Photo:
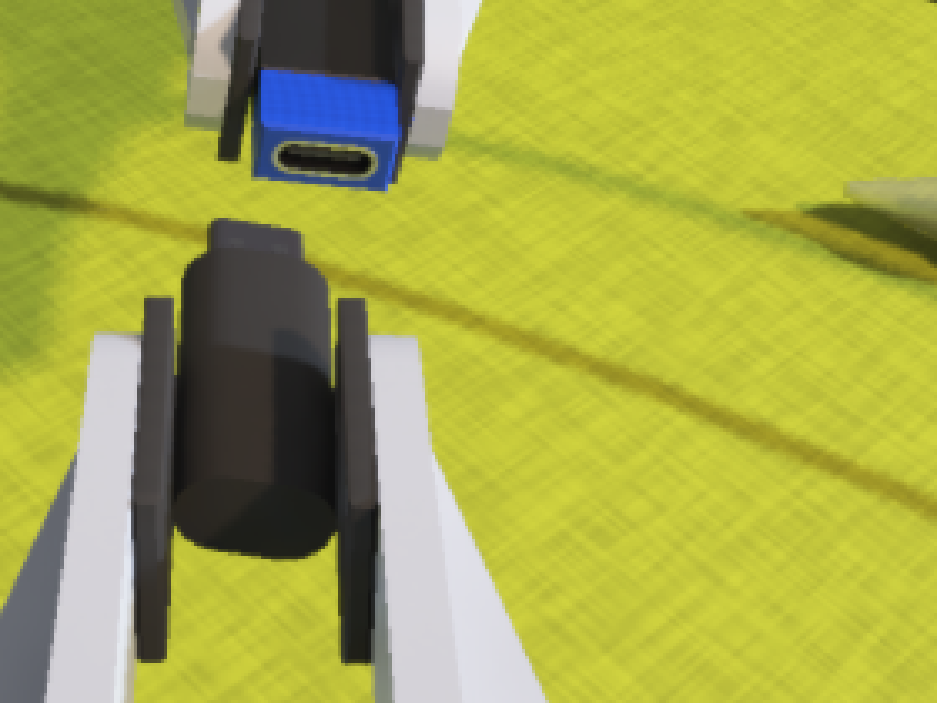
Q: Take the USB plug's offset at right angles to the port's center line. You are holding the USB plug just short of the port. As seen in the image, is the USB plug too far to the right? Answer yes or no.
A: No

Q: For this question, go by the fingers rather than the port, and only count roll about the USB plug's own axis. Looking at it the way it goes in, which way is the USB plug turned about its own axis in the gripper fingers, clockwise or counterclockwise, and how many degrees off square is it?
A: 11° clockwise

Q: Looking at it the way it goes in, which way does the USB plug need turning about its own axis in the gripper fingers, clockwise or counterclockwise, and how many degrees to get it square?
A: 11° counterclockwise

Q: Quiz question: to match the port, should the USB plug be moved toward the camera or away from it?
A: Away from it

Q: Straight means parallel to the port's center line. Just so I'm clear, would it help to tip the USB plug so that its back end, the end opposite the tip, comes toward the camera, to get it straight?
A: No
